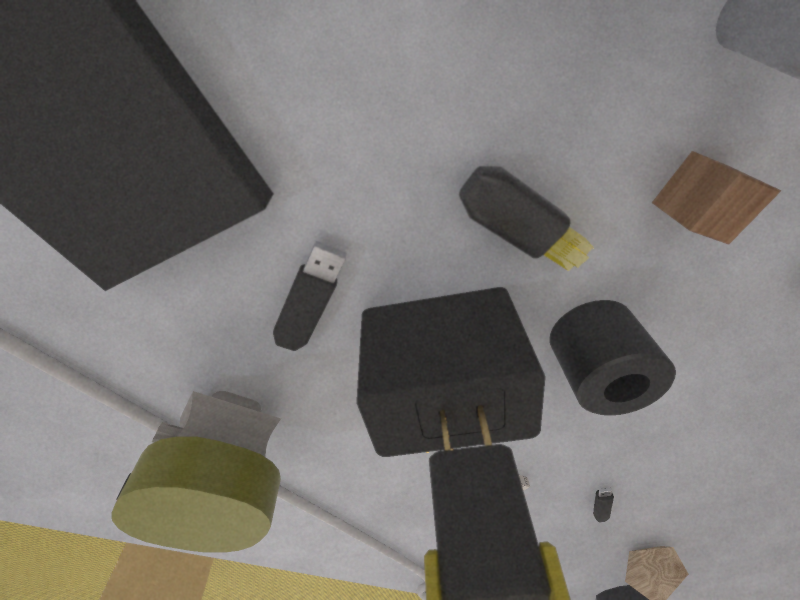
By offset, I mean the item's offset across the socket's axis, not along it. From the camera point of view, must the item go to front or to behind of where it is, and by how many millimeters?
To behind, 2 mm
